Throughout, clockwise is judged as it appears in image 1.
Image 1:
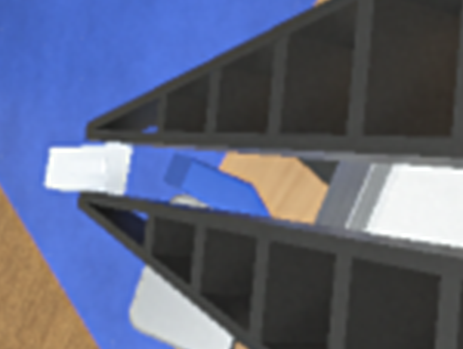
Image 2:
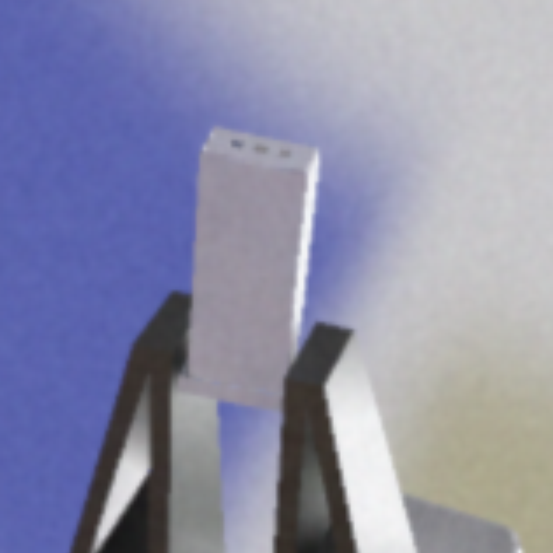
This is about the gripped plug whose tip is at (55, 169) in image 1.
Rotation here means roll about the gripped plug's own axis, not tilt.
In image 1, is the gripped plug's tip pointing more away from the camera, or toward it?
Away
